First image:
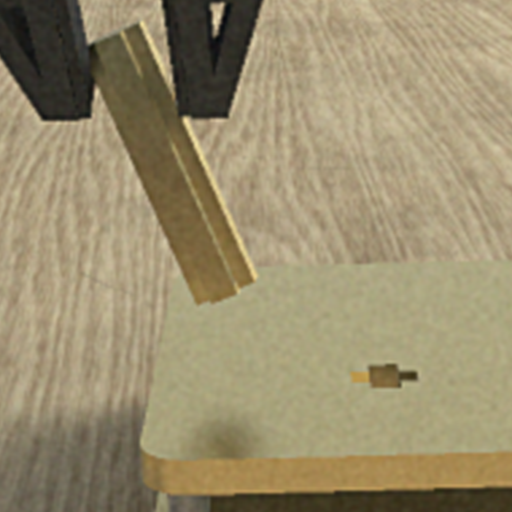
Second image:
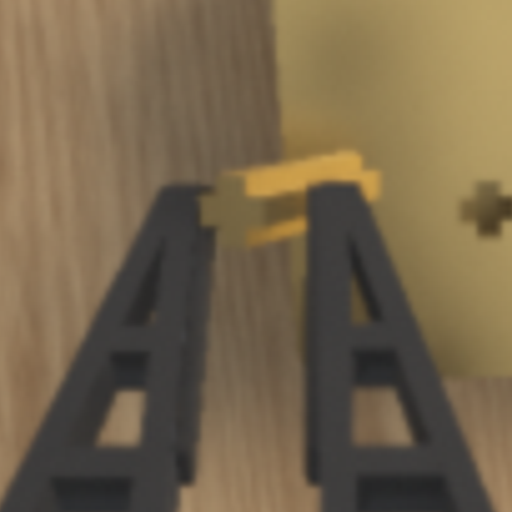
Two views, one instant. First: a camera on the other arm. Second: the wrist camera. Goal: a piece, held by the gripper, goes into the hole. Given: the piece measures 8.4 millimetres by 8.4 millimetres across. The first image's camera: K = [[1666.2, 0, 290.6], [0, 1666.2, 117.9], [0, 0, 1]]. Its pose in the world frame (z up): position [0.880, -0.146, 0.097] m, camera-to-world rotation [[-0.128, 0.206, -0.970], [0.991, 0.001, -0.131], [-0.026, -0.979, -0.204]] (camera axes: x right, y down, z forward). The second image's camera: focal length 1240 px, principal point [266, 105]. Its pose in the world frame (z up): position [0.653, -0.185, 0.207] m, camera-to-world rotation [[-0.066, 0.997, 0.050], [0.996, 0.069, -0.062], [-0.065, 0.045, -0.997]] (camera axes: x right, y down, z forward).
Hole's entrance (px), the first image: [384, 376]
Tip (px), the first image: [227, 290]
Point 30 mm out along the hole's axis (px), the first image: [380, 150]
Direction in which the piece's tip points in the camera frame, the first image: [0.39, 0.91, 0.15]
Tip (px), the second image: [350, 183]
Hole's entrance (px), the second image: [488, 209]
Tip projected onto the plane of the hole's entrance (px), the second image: [350, 176]
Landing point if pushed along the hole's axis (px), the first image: [229, 363]
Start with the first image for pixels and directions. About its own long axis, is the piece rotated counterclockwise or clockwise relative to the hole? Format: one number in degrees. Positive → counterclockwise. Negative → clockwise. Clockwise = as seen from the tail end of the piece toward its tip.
-2
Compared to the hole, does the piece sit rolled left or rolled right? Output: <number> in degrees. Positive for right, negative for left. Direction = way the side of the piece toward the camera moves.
-2
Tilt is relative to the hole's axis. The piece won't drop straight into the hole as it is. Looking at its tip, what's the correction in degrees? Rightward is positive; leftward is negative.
-22°
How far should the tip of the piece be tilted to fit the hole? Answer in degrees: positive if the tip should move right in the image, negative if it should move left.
-22°
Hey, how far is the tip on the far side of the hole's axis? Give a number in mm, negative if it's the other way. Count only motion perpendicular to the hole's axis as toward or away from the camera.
6
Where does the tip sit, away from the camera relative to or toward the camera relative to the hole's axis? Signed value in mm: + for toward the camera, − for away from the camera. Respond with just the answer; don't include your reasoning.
-6
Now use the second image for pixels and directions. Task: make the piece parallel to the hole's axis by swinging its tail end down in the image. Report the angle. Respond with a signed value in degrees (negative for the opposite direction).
1
